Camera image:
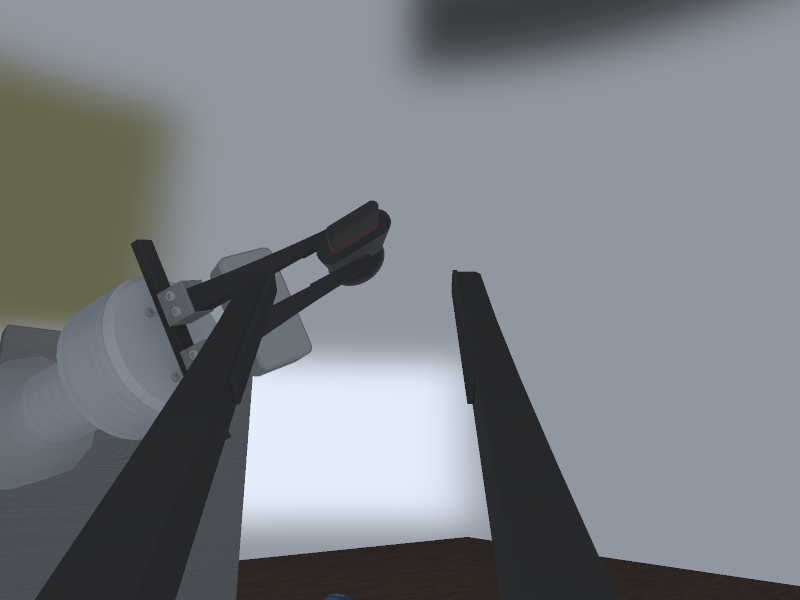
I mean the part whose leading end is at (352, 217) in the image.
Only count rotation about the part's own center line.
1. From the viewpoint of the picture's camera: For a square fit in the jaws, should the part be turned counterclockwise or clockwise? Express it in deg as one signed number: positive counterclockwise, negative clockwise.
-9
